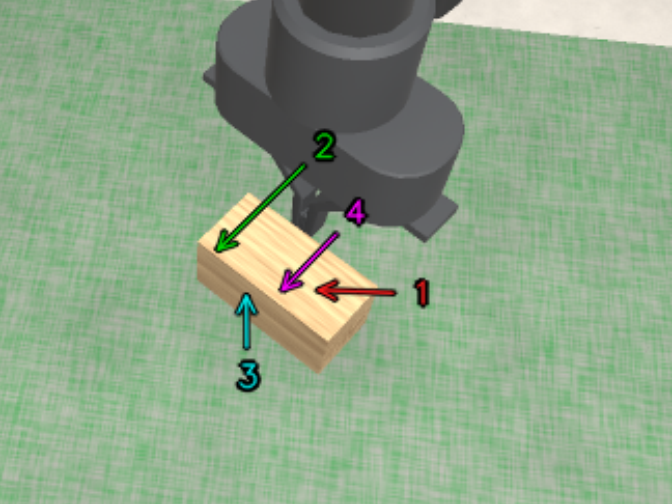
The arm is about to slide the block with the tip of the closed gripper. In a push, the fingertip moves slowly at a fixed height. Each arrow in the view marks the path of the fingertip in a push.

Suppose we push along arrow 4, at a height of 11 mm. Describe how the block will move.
It slides along with almost no turn.
